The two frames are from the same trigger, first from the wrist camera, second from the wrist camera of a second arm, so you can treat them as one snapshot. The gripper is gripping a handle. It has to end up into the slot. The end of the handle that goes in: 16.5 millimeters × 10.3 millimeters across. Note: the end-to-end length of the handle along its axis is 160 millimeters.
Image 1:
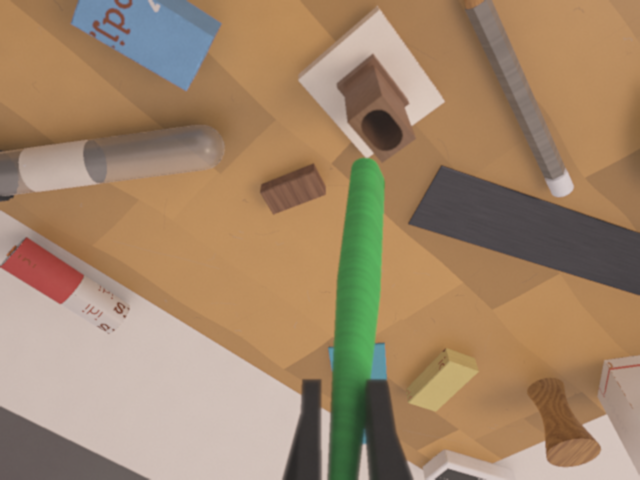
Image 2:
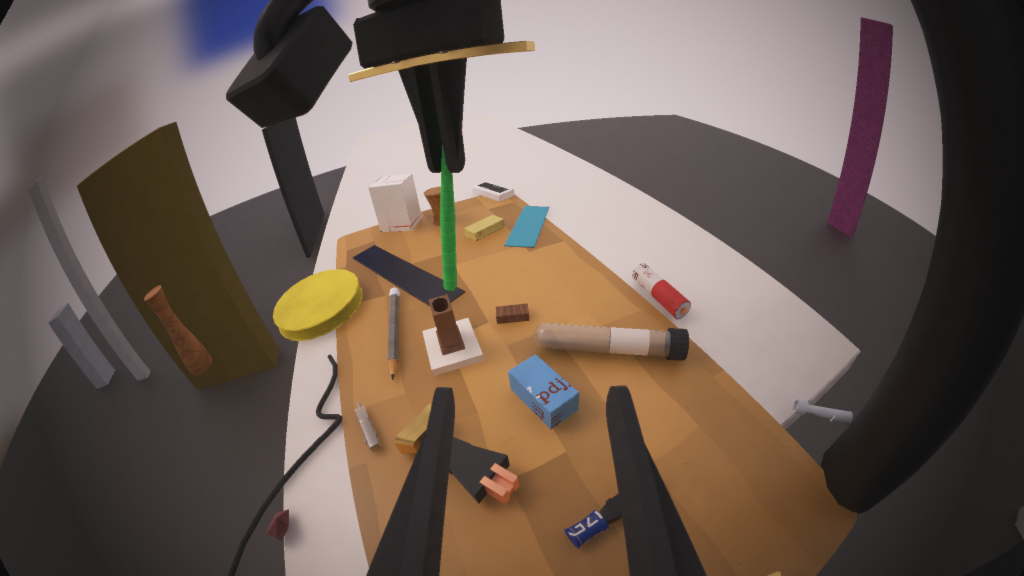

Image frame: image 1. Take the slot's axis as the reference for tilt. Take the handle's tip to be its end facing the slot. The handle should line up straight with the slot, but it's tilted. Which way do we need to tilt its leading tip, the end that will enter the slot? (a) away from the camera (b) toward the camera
a
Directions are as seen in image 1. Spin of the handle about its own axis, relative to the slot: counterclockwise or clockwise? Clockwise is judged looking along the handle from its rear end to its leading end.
Clockwise
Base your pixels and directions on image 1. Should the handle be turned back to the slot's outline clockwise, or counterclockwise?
counterclockwise
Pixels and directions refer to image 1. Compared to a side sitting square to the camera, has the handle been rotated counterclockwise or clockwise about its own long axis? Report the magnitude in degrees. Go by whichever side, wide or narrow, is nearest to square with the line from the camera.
25.7° counterclockwise
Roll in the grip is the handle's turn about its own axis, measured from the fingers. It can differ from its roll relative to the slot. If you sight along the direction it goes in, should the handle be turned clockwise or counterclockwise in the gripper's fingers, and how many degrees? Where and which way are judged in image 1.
Clockwise, 25.6 degrees
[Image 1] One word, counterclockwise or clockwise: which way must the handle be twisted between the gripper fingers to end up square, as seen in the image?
clockwise
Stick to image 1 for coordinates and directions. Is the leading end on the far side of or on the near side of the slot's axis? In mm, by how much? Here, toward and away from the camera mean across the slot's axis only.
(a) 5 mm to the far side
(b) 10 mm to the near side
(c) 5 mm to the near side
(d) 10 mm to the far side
d
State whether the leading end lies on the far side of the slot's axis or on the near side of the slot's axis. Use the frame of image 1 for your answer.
Far side
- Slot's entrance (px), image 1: [382, 130]
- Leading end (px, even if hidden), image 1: [368, 169]
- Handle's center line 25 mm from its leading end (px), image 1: [365, 210]
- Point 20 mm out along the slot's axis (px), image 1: [387, 155]
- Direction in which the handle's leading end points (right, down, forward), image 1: [0.12, -0.67, 0.73]
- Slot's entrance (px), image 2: [440, 304]
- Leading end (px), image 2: [450, 288]
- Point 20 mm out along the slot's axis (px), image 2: [434, 284]
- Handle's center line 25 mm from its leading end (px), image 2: [449, 260]
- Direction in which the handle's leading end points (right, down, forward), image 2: [-0.06, 0.82, 0.57]
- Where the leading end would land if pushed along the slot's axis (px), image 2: [452, 296]
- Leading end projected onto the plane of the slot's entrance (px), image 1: [366, 159]
